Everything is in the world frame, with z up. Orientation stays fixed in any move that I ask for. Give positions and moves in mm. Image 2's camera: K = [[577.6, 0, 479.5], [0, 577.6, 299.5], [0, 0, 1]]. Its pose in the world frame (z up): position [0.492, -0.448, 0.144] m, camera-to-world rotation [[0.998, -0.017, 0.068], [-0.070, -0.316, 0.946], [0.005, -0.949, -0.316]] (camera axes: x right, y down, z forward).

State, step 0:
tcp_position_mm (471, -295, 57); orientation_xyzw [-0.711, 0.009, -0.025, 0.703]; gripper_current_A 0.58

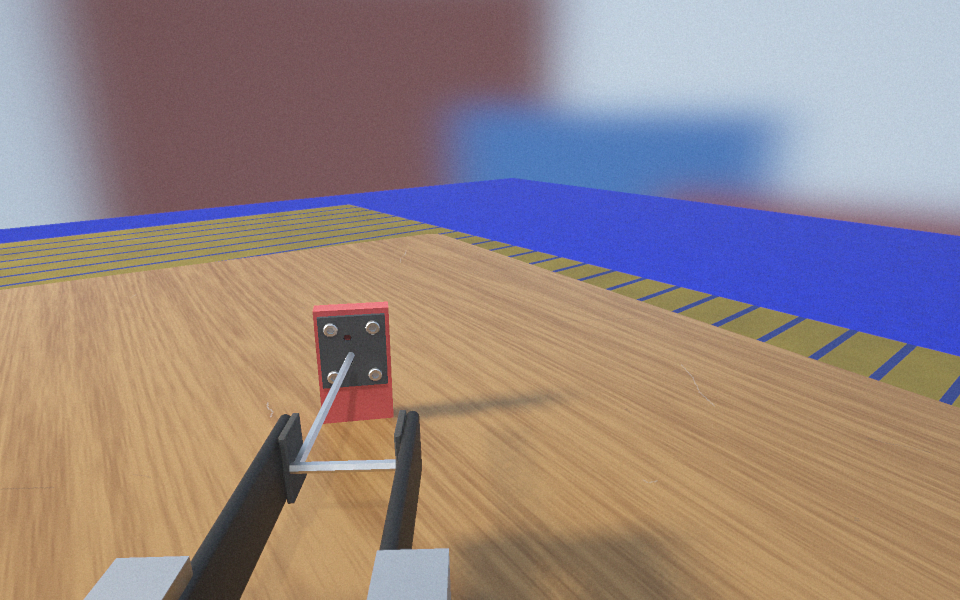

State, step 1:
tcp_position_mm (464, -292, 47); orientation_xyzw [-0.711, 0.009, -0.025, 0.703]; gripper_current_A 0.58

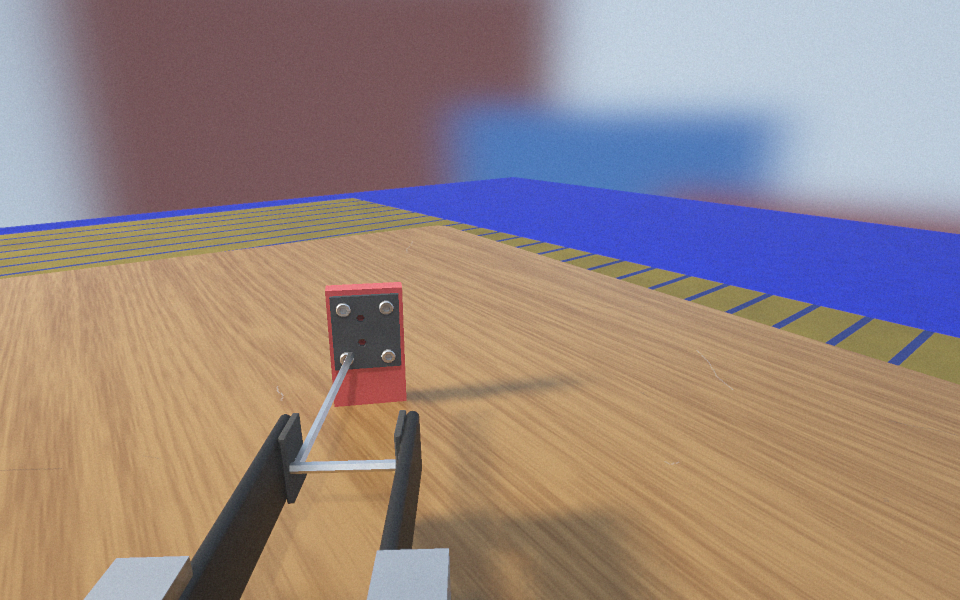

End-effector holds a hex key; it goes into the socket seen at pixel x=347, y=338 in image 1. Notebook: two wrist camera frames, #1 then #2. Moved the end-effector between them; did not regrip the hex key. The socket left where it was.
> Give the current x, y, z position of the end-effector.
(464, -292, 47)
